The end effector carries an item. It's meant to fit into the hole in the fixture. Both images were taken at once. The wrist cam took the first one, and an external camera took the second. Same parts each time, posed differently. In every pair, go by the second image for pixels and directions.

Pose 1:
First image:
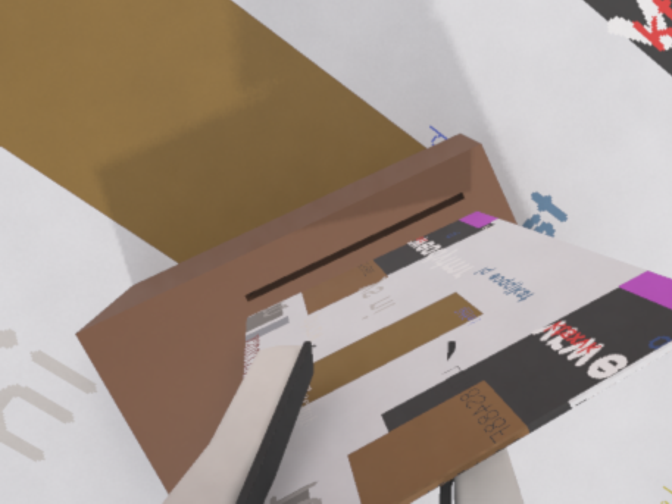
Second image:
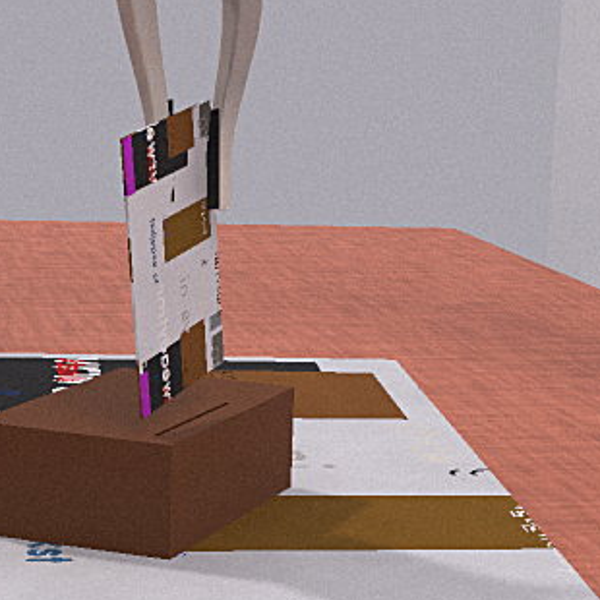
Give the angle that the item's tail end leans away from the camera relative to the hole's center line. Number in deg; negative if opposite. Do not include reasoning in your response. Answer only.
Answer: -9
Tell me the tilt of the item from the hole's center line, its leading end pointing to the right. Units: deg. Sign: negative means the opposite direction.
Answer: 4
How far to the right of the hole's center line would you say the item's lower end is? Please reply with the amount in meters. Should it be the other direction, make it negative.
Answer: -0.0030
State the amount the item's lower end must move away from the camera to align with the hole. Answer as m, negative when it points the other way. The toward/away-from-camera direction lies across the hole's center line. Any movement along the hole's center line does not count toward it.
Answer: 0.0006
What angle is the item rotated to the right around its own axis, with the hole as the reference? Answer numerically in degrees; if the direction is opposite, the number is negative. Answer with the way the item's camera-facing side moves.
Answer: -3
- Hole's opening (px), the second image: (193, 418)
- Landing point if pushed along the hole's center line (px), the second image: (183, 418)

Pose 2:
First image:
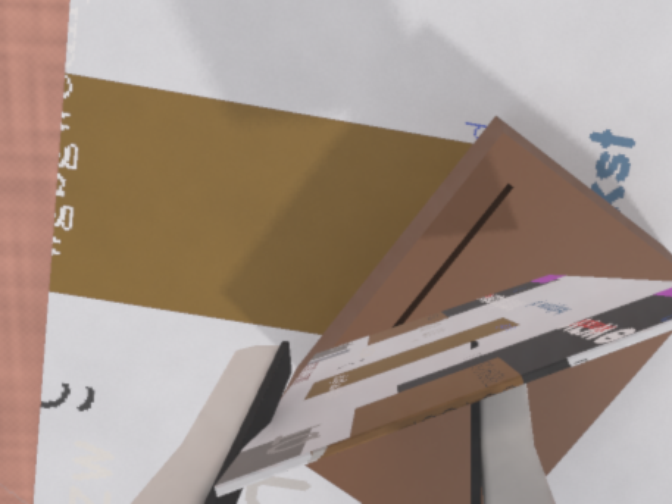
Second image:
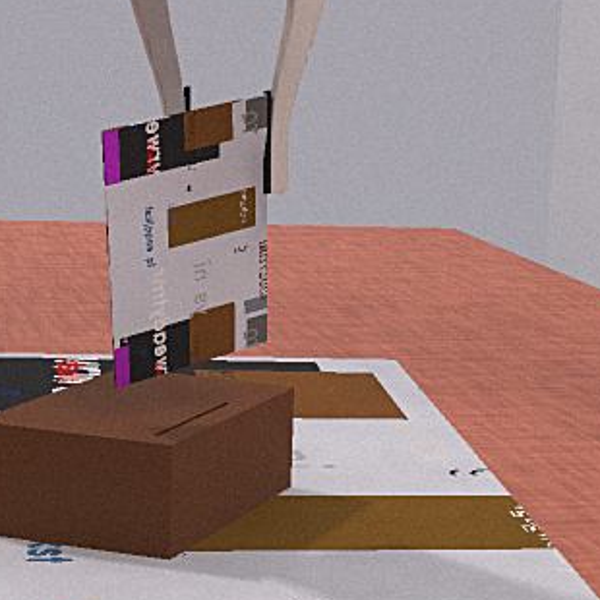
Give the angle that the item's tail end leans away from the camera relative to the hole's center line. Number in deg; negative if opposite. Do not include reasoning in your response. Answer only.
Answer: -21
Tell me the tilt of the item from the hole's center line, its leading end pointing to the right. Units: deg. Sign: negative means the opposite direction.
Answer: 2
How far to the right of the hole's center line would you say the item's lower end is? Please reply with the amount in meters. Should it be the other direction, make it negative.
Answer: -0.0004
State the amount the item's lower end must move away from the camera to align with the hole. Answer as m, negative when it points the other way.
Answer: -0.0040
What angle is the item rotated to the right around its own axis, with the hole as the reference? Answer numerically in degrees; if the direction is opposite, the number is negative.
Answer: -36
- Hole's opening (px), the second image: (193, 418)
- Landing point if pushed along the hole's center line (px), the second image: (191, 415)

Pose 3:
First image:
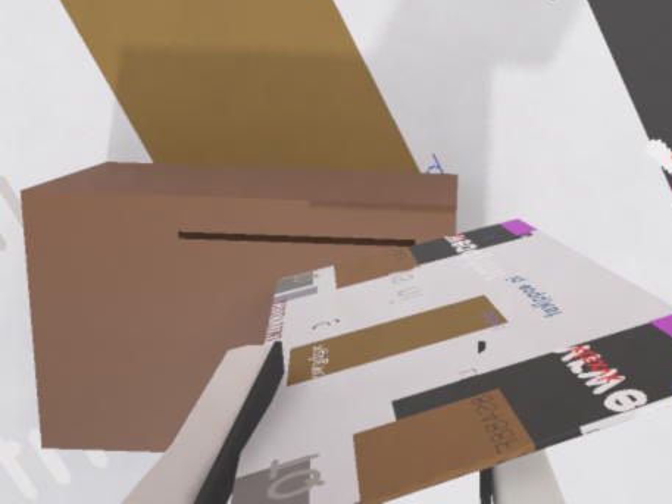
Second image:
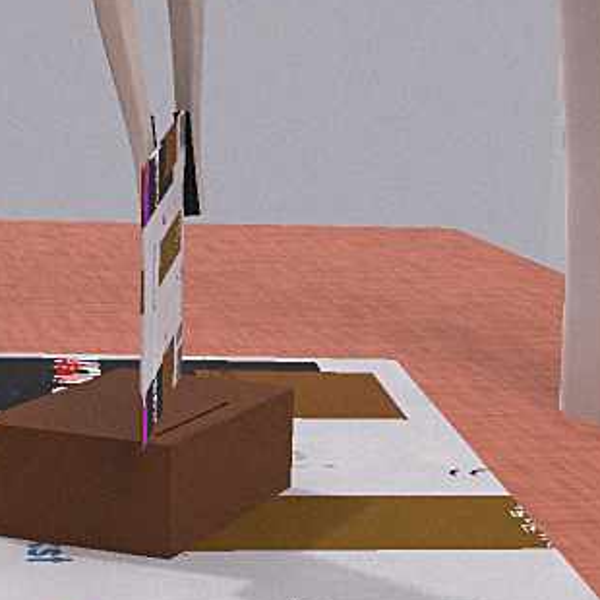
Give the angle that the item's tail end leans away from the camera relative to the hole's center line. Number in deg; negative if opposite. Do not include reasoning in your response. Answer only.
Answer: -14
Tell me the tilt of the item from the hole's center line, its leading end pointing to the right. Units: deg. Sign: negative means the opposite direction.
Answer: 0
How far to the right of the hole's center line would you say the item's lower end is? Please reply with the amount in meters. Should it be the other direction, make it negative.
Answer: -0.0096
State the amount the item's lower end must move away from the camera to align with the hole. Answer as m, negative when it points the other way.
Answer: 0.0234
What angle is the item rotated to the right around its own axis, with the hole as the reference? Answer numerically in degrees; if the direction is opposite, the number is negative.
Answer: 13
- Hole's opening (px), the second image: (193, 418)
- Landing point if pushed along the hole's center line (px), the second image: (161, 434)
